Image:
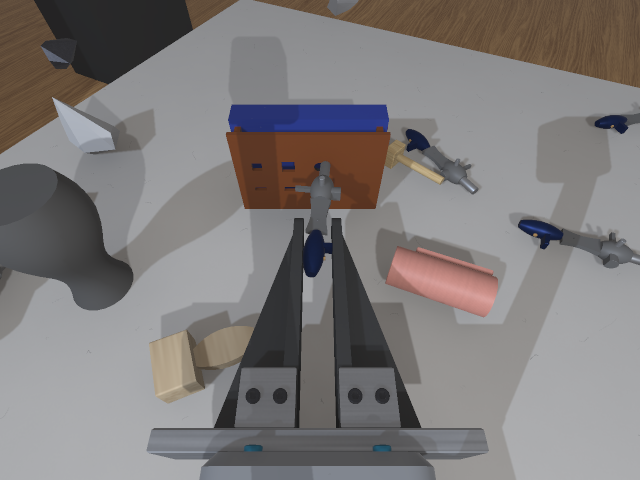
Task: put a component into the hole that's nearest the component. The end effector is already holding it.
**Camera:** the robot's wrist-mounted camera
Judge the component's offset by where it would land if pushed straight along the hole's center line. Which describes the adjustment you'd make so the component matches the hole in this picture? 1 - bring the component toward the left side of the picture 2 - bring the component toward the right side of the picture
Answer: 1
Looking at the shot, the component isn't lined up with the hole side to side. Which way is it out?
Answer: Right
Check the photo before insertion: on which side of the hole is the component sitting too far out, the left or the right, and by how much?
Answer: The right, 3 mm
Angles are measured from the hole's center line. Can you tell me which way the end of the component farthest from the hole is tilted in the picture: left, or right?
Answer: Left
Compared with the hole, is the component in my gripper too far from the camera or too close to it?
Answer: It's too close to the camera.
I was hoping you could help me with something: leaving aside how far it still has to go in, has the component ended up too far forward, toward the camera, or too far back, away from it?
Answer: forward
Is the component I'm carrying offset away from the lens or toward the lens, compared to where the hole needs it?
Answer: It's offset toward the lens.
